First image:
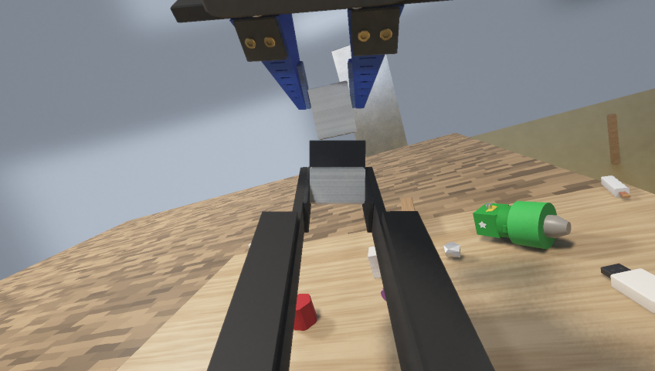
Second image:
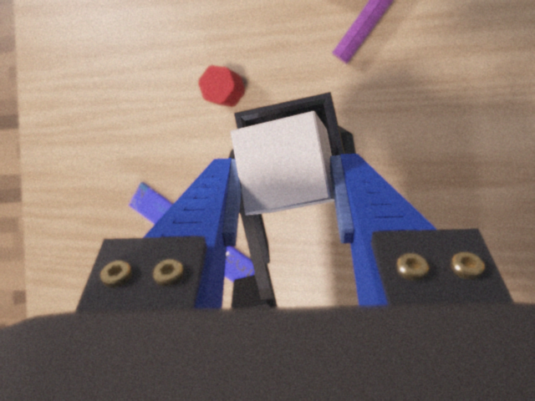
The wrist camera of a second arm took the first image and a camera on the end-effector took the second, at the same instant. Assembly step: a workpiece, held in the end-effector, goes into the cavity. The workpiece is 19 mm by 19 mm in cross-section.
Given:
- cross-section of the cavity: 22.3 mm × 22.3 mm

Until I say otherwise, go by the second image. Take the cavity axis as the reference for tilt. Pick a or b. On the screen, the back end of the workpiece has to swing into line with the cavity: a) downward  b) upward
b
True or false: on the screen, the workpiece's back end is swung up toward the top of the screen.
False
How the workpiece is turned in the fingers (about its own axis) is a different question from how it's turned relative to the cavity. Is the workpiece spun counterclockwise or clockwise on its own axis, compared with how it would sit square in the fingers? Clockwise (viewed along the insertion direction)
counterclockwise
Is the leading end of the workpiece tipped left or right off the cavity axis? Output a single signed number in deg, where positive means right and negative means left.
+12
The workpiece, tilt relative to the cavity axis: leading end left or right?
right
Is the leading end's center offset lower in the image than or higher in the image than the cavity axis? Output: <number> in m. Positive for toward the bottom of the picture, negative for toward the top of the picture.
+0.0063
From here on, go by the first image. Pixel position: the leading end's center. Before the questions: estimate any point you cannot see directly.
(337, 136)
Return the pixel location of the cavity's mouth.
(336, 140)
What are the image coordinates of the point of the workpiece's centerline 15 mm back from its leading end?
(331, 106)
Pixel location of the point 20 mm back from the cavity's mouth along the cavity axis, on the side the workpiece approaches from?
(336, 101)
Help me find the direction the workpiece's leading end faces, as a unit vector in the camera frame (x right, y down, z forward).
[0.21, 0.97, 0.14]
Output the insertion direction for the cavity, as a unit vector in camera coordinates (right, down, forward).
[0.00, 0.99, 0.14]
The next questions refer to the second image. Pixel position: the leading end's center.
(298, 171)
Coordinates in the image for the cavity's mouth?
(292, 150)
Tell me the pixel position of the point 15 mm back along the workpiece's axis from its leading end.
(287, 167)
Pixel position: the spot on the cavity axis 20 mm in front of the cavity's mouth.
(293, 134)
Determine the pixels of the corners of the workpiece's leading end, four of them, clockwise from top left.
(260, 146), (325, 131), (338, 198), (272, 211)
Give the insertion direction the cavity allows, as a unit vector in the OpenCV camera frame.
[0.04, 0.06, 1.00]
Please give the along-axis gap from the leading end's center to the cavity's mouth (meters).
0.0021 m
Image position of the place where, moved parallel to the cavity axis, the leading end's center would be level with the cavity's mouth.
(298, 172)
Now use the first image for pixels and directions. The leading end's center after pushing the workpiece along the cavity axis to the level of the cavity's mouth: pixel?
(337, 140)
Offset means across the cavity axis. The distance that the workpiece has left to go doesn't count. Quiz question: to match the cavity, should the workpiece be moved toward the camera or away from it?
Away from it
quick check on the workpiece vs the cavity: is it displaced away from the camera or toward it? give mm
toward the camera, 6.5 mm
